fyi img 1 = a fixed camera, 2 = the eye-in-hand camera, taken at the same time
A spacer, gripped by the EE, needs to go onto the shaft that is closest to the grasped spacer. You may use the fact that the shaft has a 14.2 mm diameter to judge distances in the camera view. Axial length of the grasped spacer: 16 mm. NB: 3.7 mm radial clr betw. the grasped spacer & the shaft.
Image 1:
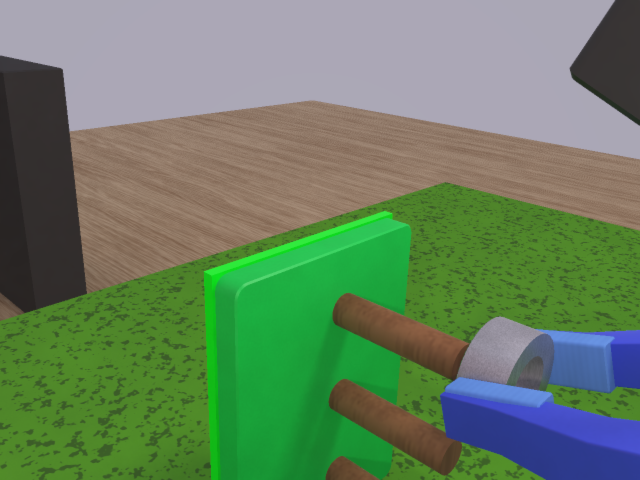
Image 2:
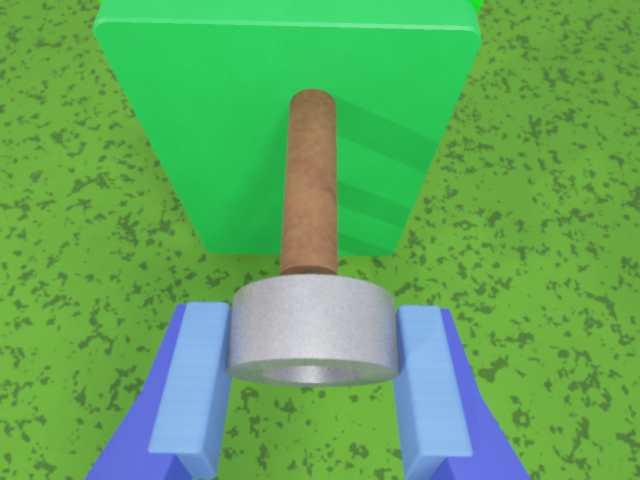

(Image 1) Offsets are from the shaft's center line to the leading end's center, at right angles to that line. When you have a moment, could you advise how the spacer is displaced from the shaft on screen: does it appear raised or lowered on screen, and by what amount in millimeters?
Raised, 1.5 mm
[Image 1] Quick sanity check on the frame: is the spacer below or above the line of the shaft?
Above
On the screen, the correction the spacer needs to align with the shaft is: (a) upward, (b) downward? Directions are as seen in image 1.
(b) downward
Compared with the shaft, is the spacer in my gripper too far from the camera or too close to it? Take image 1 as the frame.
It's too far from the camera.
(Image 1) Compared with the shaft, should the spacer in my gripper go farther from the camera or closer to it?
It should go closer to the camera.
